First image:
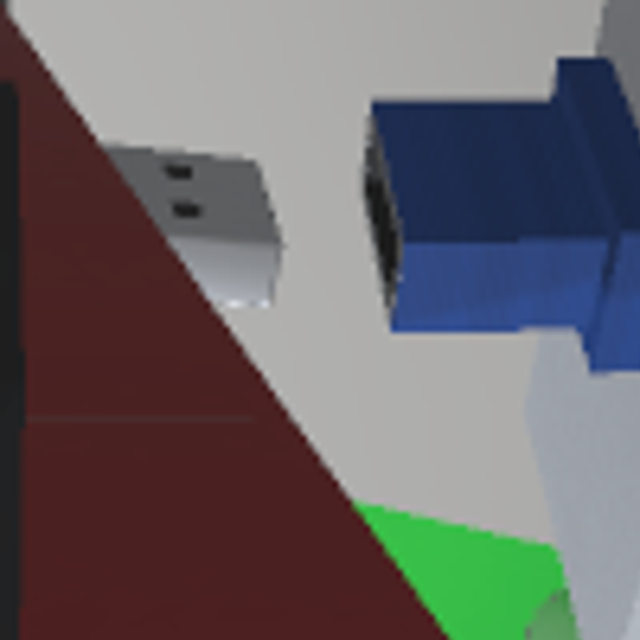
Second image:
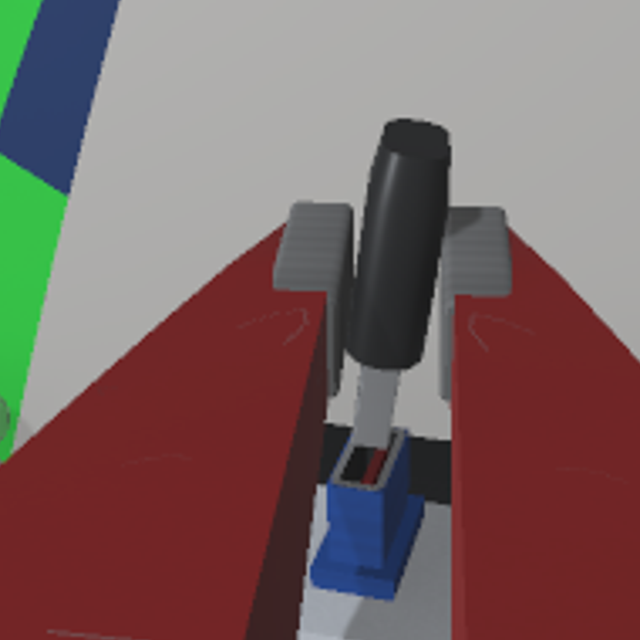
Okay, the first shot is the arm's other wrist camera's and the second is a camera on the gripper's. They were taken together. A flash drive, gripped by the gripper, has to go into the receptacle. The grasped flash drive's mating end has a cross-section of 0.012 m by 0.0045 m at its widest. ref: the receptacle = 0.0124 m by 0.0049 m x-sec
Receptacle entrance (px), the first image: x=381, y=214
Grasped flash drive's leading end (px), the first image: x=264, y=231
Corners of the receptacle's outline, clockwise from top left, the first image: x=372, y=126, x=399, y=246, x=390, y=306, x=364, y=185
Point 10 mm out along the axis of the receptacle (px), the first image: x=227, y=215
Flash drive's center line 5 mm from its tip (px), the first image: x=187, y=223
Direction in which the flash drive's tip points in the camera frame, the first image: [0.99, 0.12, 0.05]
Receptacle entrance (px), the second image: x=369, y=455
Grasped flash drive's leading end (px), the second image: x=371, y=419
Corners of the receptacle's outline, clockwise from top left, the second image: x=363, y=427, x=398, y=432, x=375, y=486, x=338, y=480
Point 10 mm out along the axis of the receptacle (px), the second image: x=369, y=392
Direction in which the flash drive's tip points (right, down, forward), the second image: [-0.15, 0.92, 0.35]
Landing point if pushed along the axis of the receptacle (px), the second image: x=371, y=470
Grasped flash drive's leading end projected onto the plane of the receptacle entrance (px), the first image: x=389, y=230
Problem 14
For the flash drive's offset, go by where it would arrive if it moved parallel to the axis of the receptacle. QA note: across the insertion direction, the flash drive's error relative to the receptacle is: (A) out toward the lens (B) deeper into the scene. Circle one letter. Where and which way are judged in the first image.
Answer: A
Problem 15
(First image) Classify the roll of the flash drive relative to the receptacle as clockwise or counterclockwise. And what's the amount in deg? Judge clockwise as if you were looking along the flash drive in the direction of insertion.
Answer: 12° counterclockwise
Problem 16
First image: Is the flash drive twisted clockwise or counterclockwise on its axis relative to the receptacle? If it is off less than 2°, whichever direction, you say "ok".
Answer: Counterclockwise
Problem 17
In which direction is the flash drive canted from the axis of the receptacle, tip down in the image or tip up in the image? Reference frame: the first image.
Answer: Down
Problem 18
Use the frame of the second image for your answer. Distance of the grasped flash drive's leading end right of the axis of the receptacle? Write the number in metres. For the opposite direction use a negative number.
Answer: 0.0003
